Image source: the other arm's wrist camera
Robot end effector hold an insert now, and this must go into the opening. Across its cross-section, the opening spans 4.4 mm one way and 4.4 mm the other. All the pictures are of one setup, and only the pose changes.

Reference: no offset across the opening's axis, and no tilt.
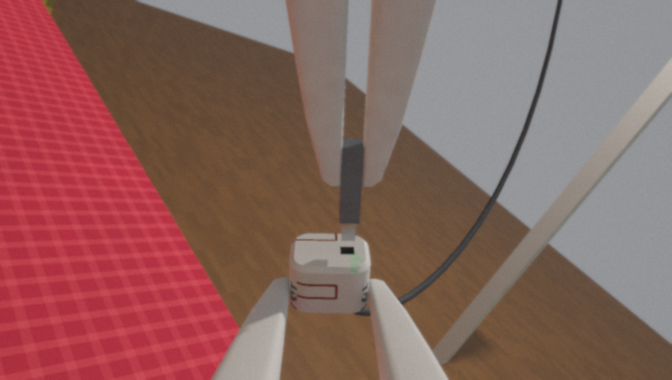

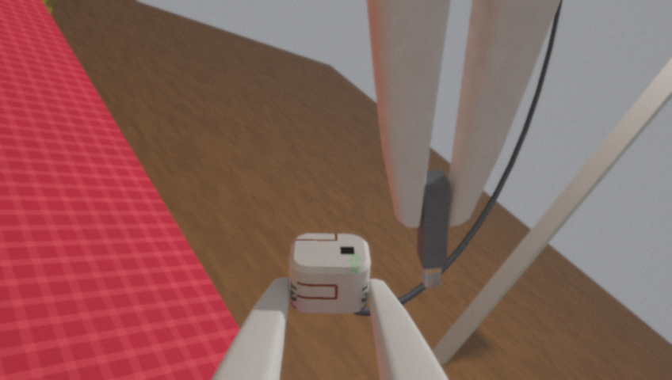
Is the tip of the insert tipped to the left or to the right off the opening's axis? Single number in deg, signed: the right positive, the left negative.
6
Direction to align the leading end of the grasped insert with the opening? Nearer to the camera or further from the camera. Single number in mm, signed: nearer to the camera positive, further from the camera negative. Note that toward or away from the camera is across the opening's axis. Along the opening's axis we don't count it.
-19.3
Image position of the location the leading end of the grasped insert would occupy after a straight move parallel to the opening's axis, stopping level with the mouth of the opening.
(428, 299)
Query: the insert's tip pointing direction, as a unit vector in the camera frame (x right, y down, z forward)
[0.07, 0.90, 0.44]
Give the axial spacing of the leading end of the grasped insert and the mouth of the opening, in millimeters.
5.5

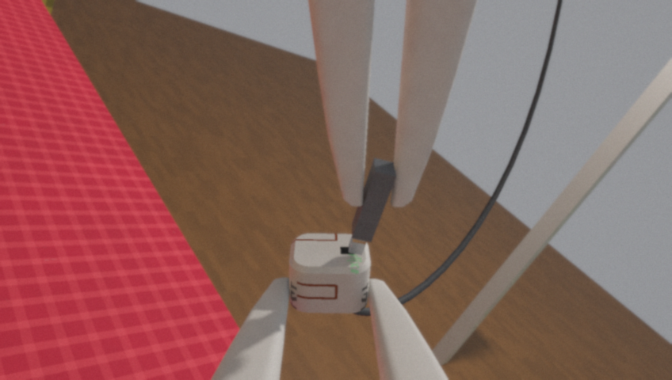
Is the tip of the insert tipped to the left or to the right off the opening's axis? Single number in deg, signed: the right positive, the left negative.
-13
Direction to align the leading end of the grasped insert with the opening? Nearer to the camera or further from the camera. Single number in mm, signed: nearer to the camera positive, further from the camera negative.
-1.8
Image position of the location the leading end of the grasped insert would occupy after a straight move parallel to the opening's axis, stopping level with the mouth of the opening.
(354, 254)
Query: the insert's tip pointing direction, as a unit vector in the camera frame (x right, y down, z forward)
[-0.23, 0.80, 0.56]
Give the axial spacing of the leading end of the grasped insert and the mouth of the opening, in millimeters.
1.6

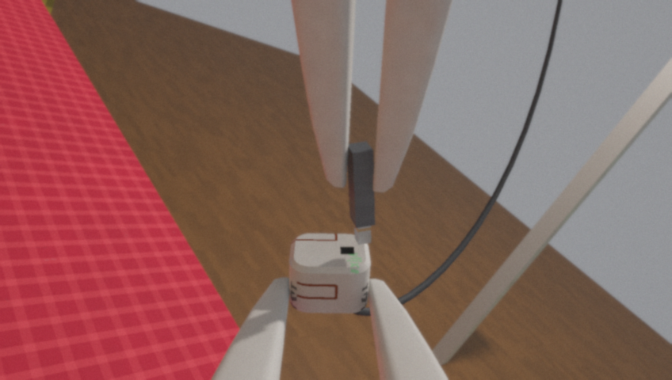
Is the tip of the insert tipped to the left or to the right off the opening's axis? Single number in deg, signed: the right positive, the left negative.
5
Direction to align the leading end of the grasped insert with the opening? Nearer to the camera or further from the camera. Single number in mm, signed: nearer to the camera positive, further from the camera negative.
0.0
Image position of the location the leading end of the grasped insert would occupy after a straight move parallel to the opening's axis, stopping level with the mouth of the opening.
(362, 251)
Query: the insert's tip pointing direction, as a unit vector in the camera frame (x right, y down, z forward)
[0.06, 0.90, 0.44]
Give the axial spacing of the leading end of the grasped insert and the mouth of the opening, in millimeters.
3.9

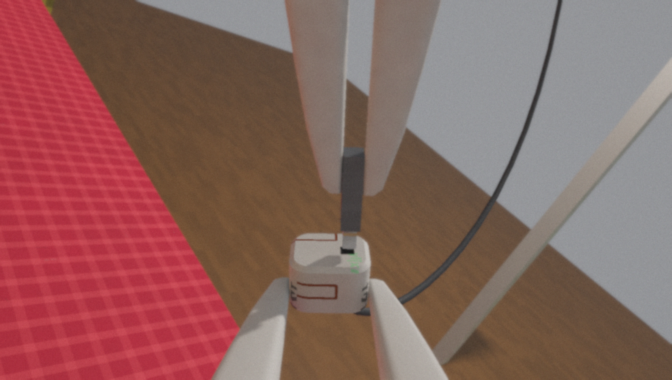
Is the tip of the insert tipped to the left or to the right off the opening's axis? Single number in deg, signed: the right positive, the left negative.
0
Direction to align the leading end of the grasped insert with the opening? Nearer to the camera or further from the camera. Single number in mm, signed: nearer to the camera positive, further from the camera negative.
-0.9
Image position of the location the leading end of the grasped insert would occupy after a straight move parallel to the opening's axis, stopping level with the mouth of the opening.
(348, 252)
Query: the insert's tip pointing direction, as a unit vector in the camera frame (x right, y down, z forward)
[-0.03, 0.90, 0.44]
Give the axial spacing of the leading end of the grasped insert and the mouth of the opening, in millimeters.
2.5

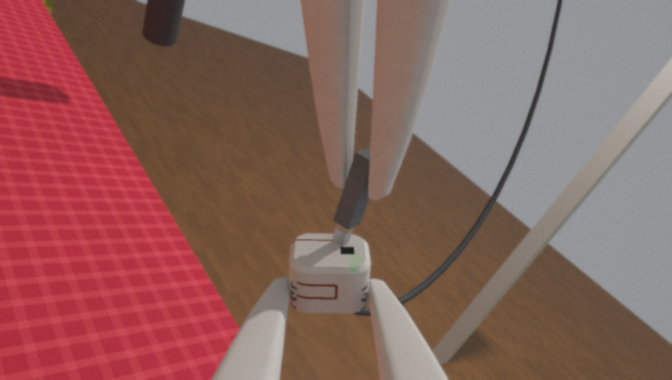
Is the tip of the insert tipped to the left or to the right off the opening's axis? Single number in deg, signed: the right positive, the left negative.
-14
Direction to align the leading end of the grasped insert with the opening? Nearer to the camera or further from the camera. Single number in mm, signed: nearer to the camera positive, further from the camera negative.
4.2
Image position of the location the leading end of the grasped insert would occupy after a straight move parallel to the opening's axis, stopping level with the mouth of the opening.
(340, 242)
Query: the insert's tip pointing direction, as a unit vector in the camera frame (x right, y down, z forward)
[-0.27, 0.86, 0.43]
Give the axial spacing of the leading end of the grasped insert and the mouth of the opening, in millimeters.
0.8

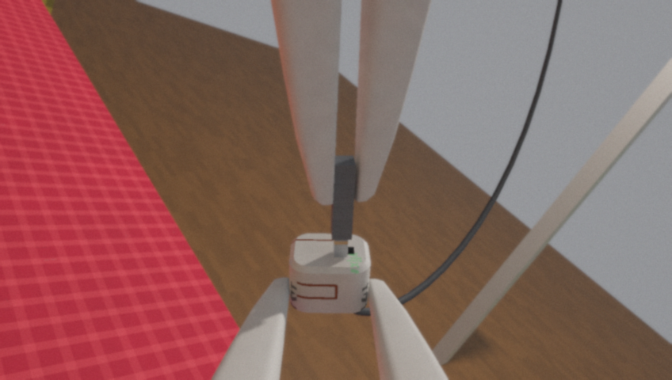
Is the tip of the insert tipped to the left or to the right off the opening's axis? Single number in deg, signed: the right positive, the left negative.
0
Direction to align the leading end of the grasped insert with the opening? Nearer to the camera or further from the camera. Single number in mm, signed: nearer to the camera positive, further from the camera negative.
-2.5
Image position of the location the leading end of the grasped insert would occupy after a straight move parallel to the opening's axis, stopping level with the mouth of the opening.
(340, 254)
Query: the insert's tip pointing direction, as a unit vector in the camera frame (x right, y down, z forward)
[-0.03, 0.90, 0.43]
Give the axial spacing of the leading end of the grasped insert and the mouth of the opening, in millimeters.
0.4

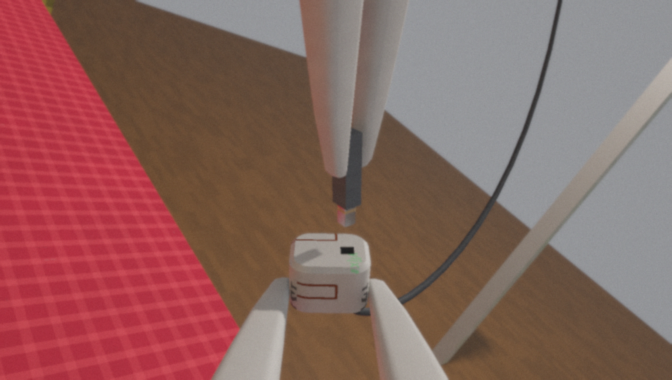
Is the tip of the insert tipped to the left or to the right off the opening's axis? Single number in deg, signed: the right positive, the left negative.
2
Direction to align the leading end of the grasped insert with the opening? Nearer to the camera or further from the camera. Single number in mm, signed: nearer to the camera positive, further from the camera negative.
7.1
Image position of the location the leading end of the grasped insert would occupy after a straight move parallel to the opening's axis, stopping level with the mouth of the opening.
(345, 238)
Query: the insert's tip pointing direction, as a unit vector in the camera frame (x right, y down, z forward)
[0.01, 0.90, 0.44]
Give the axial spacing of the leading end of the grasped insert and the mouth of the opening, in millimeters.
5.8
